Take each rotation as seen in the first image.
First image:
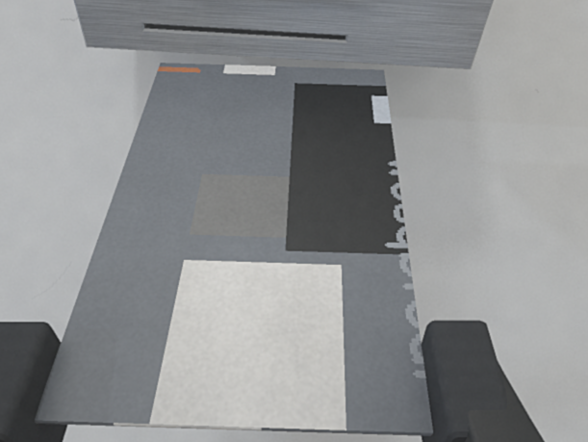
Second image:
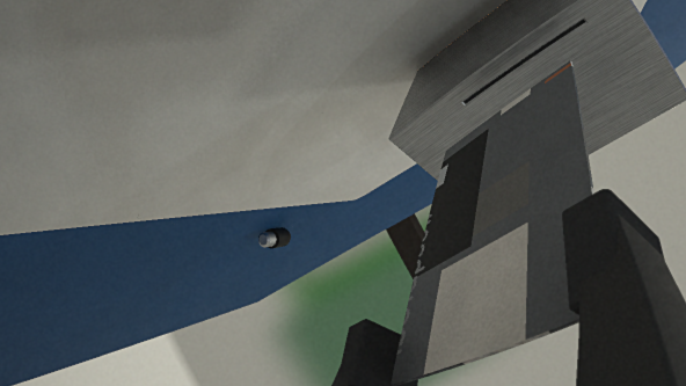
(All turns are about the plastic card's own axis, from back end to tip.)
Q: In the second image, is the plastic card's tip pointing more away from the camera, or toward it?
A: away

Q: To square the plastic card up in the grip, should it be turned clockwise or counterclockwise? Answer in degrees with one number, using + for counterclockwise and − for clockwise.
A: 1
